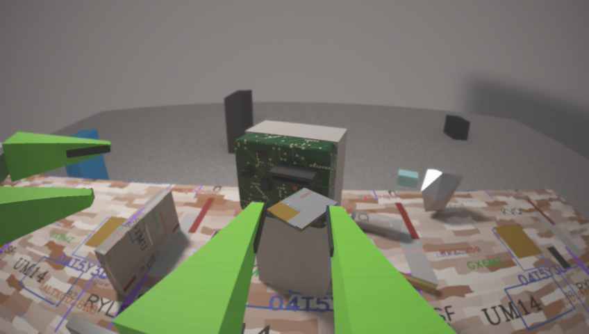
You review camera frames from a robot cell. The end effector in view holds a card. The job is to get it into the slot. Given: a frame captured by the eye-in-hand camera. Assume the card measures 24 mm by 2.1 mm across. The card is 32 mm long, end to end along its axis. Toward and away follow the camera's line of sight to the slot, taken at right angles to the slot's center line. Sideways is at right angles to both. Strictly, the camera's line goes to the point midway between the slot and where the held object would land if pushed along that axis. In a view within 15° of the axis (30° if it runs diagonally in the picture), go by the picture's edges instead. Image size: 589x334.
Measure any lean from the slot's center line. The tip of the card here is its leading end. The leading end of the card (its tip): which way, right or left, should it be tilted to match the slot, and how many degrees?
Left, 17°
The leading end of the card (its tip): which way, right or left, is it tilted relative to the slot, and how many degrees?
Right, 17°
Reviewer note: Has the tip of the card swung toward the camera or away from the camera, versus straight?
The tip has swung 11° toward the camera.
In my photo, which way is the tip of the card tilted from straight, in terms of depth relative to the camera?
Toward the camera
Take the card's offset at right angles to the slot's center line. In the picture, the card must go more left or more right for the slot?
More left
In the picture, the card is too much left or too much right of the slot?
Too much right
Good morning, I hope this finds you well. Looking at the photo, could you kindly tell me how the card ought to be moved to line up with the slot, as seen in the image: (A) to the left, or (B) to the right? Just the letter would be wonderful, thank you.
A
